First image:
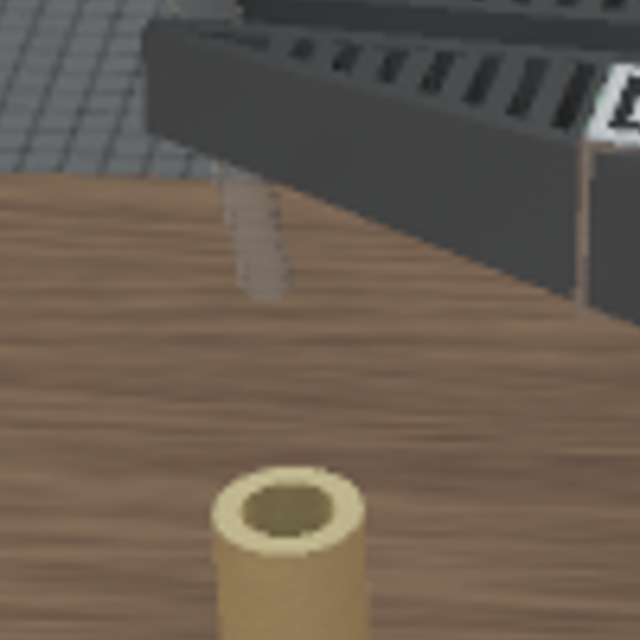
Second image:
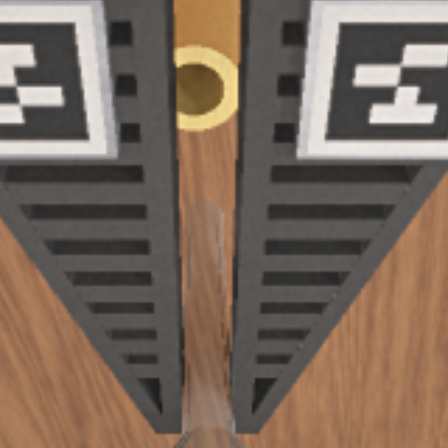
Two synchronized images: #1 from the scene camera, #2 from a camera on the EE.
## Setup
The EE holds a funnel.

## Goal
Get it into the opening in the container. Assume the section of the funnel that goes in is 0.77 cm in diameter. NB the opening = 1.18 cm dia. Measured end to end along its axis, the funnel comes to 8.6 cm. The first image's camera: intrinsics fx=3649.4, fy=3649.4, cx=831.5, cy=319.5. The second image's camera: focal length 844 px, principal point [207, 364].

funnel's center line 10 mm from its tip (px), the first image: [252, 214]
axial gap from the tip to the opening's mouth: 34.2 mm

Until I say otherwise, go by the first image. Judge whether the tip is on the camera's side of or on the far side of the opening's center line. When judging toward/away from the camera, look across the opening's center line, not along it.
camera's side
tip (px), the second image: [203, 212]
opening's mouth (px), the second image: [194, 90]
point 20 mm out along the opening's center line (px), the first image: [281, 376]
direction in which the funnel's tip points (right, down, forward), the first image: [0.11, 0.84, 0.53]
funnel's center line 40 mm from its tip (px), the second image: [208, 429]

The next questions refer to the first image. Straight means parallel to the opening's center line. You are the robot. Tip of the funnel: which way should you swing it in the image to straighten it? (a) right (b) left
b

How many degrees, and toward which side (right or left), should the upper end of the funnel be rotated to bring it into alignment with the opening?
9° to the right
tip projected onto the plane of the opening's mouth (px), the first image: [281, 517]
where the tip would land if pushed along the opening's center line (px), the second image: [203, 91]
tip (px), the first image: [269, 285]
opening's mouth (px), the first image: [288, 509]
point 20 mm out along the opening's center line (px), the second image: [193, 156]

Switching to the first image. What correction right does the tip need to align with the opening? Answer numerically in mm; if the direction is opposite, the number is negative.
0.9

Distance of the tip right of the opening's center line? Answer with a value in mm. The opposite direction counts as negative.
-0.9
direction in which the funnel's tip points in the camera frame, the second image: [-0.02, -0.87, 0.48]
